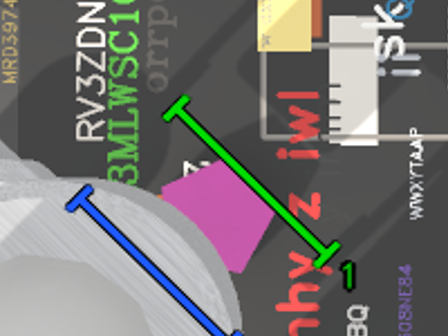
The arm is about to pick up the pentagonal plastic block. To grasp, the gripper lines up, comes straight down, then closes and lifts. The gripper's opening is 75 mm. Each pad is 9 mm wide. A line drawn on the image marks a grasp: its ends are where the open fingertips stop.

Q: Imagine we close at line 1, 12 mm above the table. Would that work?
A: Yes
